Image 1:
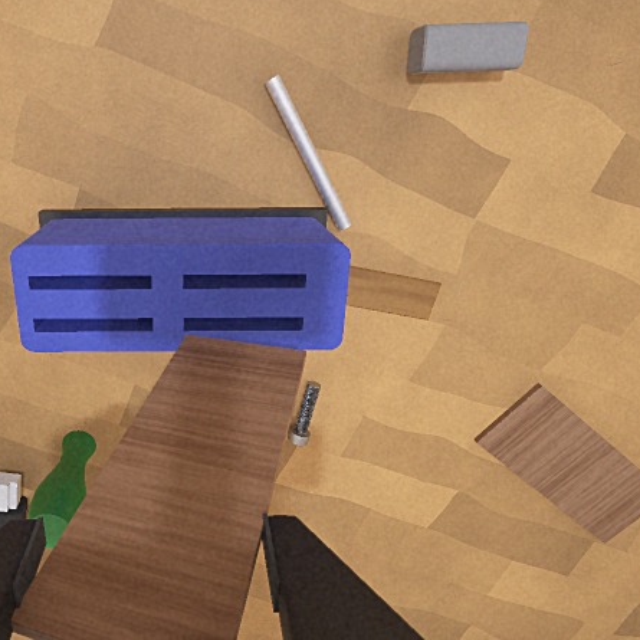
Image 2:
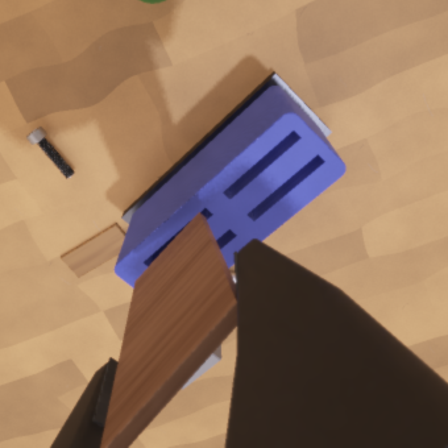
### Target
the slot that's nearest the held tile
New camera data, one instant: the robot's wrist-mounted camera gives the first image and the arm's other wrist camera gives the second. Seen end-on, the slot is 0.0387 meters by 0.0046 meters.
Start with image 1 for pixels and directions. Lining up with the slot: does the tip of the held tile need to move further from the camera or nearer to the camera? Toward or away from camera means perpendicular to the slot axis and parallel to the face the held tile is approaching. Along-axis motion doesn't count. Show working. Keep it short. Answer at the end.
Image 1: tip at (244, 346), slot at (243, 324)
Image 2: tip at (170, 248), slot at (177, 239)
Let g be the gap along the axis, d the offset away from image 1's camera, and s the offset to the right in image 1
s ≈ -1.2 mm
In image 1 it looks 6.8 mm out along the axis: 0.38 g + 0.92 d + 0.01 s = 6.8
In image 2 it looks 4.1 mm out along the axis: 0.56 g - 0.34 d + 0.76 s = 4.1
Solving: g = 10.7 mm, d = 3.0 mm
So: Nearer

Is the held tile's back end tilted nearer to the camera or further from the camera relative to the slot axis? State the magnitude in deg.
Further, 5°

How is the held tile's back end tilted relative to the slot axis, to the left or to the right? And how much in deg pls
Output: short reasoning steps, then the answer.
Tip at (244, 346)
50 mm back along its center line: (193, 464)
If it were straight, that would be at (265, 441)
The difference has a component of 76.4 px to the left
At about 4.46 px/mm, that's 76.4 / 4.46 = 17.1 mm
Its back end leans asin(17.1 / 50) = 20° that way, so its tip points to the right
So: Left, 20°

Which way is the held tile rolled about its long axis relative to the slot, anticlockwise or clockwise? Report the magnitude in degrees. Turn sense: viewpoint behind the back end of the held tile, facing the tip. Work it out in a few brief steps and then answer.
Across its tip, its midline runs from (186, 338) to (306, 355)
Matched to the slot, that would run from (186, 337) to (306, 355)
So it's rolled about 1° anticlockwise
So: Anticlockwise, 1°
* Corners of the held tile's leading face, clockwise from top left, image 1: (186, 334), (306, 350), (305, 359), (187, 342)
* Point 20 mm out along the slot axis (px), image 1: (249, 350)
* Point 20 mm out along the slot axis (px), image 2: (173, 268)
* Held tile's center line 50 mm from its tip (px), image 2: (172, 295)
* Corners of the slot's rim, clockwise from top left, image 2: (142, 262), (205, 207), (213, 214), (150, 268)
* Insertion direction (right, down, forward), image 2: [0.00, -0.34, 0.94]
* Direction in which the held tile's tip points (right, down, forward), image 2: [-0.10, 0.00, 0.99]
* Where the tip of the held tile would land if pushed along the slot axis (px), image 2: (172, 233)
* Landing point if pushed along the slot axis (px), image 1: (241, 333)

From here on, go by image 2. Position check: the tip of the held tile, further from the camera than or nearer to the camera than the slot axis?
Nearer

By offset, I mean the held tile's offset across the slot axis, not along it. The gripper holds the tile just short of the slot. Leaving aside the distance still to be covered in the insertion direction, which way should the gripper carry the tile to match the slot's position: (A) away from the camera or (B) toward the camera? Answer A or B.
A
